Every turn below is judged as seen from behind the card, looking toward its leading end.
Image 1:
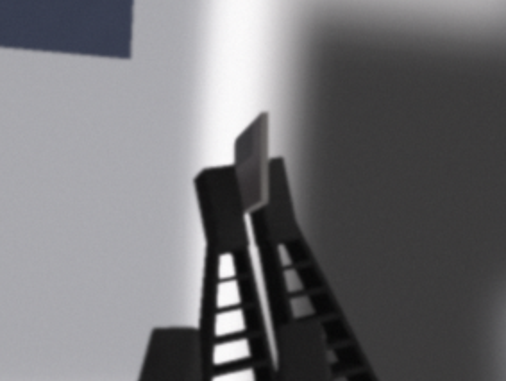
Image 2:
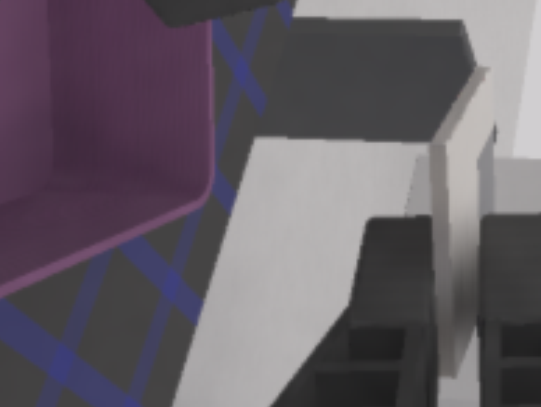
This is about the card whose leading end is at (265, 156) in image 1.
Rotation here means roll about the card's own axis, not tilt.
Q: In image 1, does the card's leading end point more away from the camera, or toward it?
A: toward
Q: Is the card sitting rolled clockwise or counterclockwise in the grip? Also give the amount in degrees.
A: counterclockwise, 12°
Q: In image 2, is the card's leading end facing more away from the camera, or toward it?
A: toward
